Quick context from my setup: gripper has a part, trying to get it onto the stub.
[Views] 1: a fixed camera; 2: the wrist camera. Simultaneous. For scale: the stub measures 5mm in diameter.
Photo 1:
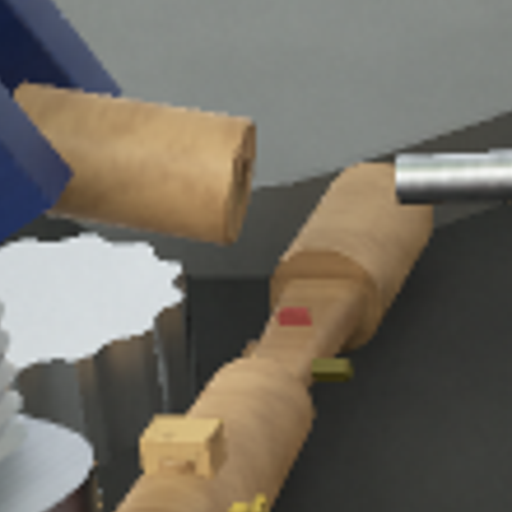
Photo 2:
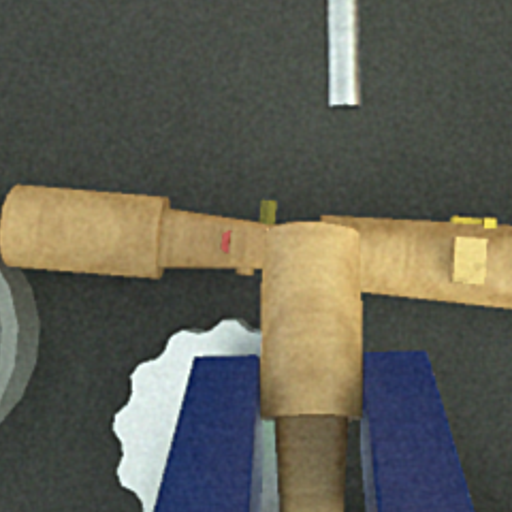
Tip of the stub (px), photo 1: [399, 180]
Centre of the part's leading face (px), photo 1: [242, 182]
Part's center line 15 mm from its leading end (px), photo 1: [104, 159]
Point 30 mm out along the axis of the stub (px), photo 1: [115, 191]
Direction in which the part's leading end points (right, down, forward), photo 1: [0.97, 0.17, -0.20]
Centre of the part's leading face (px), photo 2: [311, 234]
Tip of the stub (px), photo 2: [344, 107]
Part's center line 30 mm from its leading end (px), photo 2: [311, 459]
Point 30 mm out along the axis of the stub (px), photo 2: [349, 324]
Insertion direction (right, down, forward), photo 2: [-0.02, -0.99, 0.13]
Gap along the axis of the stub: 17.6 mm
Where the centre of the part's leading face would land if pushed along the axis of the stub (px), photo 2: [309, 110]
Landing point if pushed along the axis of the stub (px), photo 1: [408, 175]
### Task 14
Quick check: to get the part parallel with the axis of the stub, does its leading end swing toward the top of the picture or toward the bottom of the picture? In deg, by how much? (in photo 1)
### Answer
Up, 11°
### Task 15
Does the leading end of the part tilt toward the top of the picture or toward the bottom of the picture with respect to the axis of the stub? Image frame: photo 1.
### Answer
Down
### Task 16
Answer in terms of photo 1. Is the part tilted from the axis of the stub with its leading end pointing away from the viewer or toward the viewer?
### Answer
Away
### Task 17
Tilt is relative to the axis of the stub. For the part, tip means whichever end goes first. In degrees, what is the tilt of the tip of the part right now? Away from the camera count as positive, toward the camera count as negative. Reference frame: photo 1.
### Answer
+4°
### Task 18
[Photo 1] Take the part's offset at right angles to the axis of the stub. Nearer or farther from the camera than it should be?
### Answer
farther
